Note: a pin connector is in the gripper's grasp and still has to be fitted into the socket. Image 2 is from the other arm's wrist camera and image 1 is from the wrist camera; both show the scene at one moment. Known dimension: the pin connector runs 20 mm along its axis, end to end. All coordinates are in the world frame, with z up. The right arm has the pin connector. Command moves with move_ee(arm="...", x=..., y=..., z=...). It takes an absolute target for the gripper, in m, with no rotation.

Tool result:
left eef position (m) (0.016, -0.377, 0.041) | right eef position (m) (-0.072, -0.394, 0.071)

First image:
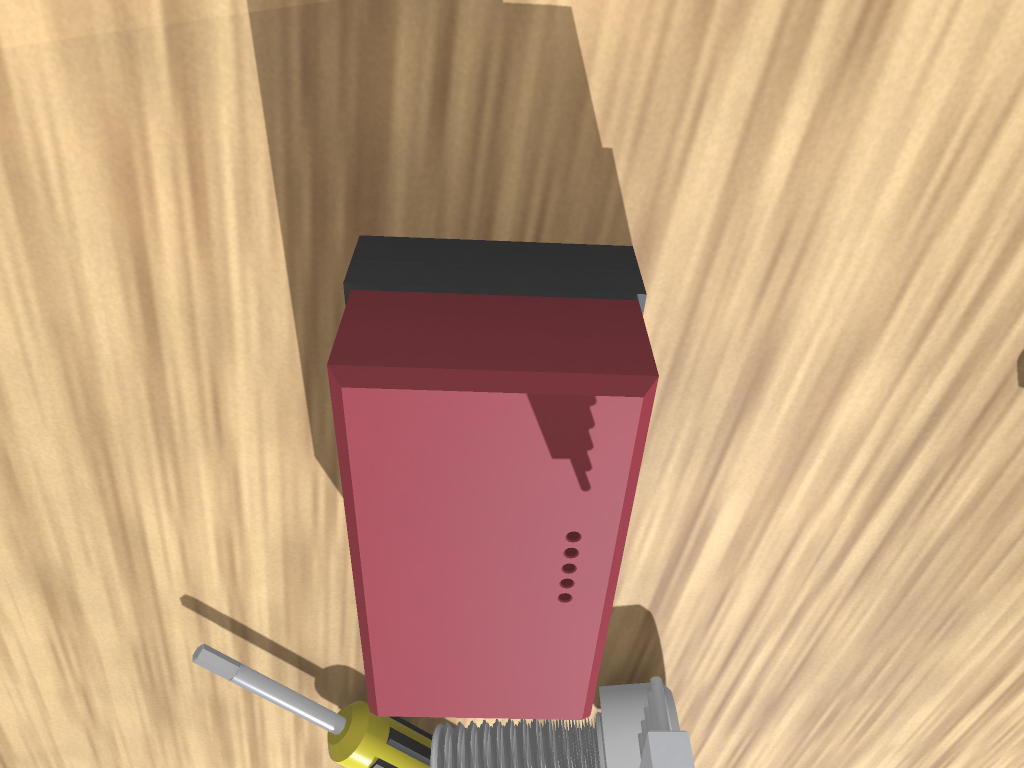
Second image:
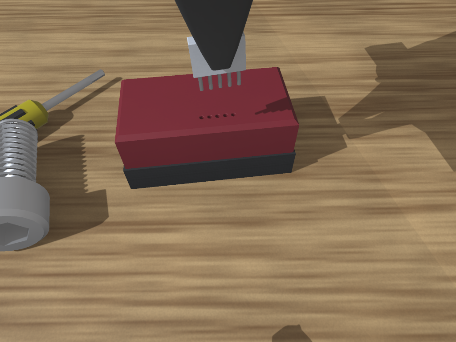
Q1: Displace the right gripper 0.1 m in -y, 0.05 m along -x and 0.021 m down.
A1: move_ee(arm="right", x=-0.122, y=-0.494, z=0.050)

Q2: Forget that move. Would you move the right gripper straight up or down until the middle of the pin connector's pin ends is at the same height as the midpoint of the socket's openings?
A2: move_ee(arm="right", x=-0.072, y=-0.394, z=0.048)
